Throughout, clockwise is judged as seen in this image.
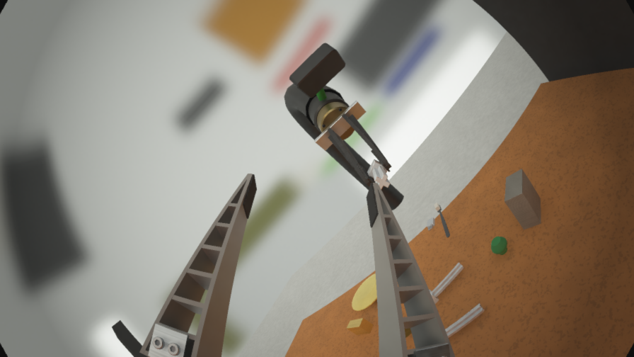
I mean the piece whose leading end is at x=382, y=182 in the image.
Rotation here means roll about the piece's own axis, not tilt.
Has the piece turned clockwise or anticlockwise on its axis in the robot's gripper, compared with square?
anticlockwise
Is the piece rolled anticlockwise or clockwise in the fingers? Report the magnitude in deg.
21° anticlockwise
